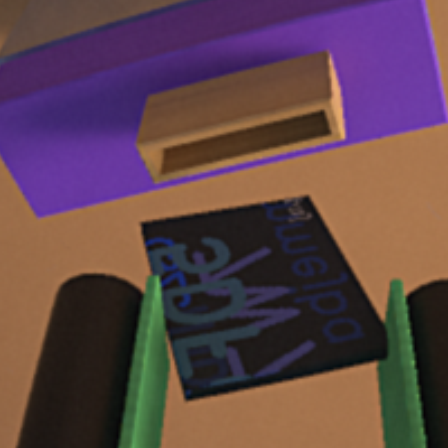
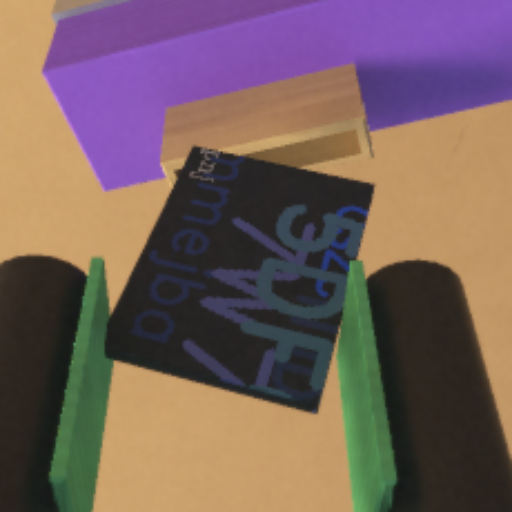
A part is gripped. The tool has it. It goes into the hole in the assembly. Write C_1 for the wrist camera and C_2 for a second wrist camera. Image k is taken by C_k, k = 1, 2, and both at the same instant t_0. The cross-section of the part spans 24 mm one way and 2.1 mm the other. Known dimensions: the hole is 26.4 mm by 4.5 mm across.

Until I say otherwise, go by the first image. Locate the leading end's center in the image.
[226, 213]

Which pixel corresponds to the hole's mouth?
[238, 143]

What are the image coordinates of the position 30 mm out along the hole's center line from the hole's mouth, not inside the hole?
[226, 296]

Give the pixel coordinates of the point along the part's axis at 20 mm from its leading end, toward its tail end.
[264, 305]

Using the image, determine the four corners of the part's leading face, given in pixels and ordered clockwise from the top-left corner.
[139, 221], [308, 194], [308, 206], [141, 233]

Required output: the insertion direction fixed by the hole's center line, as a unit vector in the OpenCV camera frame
[0.00, -0.64, 0.77]

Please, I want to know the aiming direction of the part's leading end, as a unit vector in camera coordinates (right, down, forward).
[-0.29, -0.53, 0.79]

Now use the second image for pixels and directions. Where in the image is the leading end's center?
[282, 169]

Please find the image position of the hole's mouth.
[267, 162]

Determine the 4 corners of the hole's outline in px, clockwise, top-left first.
[173, 170], [355, 129], [362, 153], [183, 193]

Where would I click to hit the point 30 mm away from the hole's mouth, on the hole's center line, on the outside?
[274, 328]

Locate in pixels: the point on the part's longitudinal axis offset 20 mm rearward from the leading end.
[237, 290]

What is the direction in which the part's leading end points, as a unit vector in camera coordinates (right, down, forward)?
[0.28, -0.69, 0.67]

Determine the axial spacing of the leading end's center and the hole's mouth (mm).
8.6

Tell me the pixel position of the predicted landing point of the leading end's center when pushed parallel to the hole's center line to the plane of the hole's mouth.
[279, 129]

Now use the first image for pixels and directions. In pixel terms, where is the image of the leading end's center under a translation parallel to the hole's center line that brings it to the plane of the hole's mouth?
[229, 175]

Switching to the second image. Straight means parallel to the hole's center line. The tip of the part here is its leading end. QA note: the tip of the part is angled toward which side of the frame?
Right

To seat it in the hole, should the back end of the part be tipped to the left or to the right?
right

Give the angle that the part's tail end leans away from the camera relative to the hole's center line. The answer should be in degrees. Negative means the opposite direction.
5

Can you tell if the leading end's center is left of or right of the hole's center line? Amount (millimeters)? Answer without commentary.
2.0 mm right

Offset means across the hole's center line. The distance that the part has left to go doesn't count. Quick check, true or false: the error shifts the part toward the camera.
True

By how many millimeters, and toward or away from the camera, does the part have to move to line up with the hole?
5.7 mm away from the camera.

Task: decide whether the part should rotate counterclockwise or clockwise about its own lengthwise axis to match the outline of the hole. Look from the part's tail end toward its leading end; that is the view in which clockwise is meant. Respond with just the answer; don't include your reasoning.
Counterclockwise
